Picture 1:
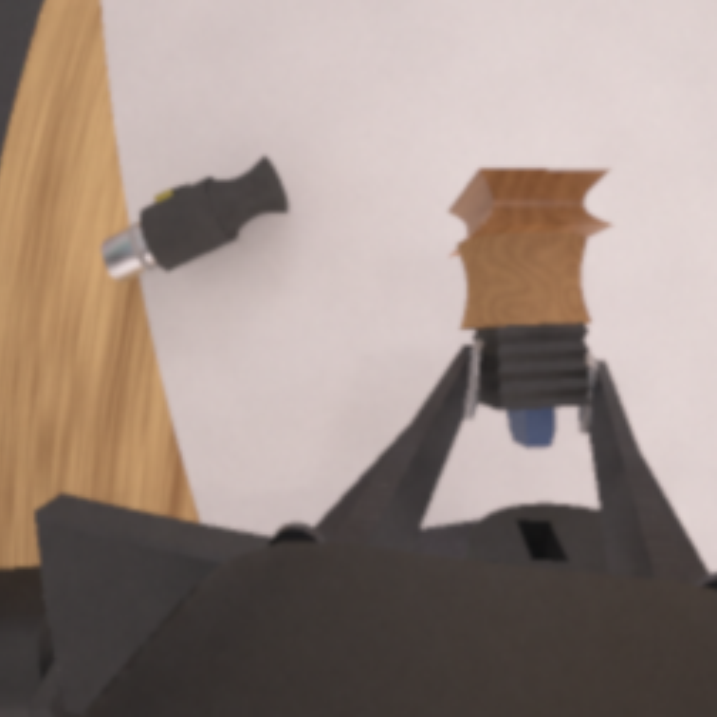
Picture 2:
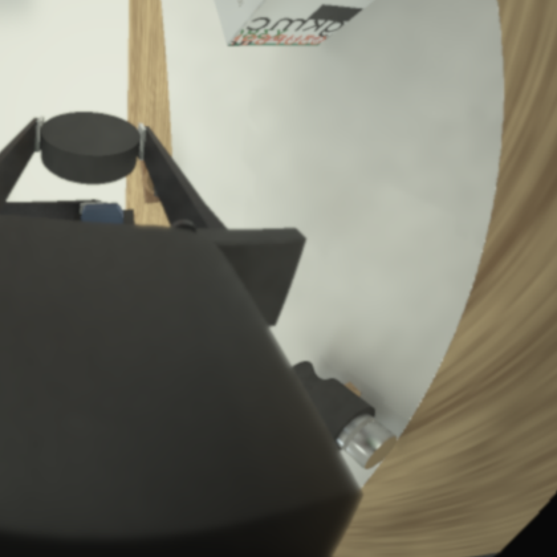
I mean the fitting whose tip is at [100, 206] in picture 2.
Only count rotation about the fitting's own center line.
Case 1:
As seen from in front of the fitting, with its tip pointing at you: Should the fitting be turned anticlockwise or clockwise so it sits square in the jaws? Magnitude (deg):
Anticlockwise, 14°
